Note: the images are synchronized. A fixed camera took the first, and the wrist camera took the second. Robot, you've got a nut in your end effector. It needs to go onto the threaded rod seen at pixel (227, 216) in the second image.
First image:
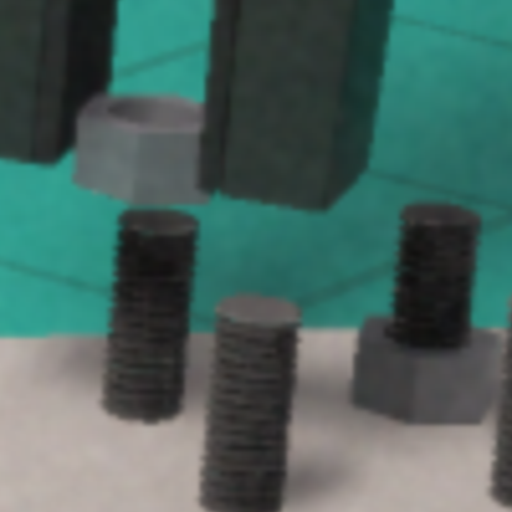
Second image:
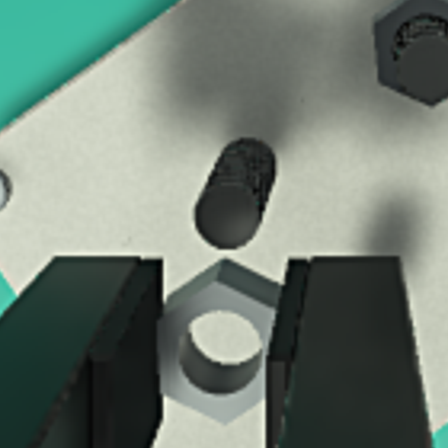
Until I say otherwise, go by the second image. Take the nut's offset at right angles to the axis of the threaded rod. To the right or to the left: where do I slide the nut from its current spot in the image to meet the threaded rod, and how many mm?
To the left, 4.3 mm
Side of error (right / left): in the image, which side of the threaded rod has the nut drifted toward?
Right
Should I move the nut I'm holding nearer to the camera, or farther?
I should move it nearer.
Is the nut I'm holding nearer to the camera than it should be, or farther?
It's farther than it should be.
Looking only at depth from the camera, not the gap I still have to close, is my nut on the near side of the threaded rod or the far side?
It's on the far side.
